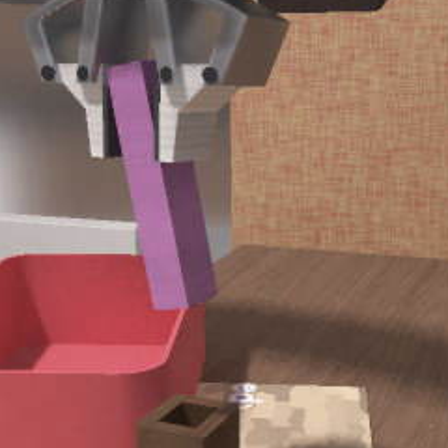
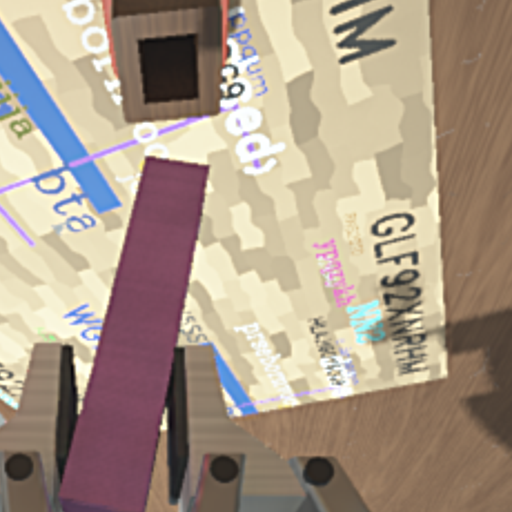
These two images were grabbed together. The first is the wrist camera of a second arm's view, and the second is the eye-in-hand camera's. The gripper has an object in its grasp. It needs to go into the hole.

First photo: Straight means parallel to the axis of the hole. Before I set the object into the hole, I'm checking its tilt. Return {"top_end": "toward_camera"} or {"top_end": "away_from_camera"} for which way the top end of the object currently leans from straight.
{"top_end": "away_from_camera"}
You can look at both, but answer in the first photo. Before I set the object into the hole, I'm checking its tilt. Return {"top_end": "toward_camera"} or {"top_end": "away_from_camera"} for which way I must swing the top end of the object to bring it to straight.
{"top_end": "toward_camera"}
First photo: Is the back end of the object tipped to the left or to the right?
left
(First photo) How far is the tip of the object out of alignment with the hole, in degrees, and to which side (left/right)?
9 degrees, right
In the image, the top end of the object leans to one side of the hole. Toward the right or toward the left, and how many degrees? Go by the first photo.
Toward the left, 9°
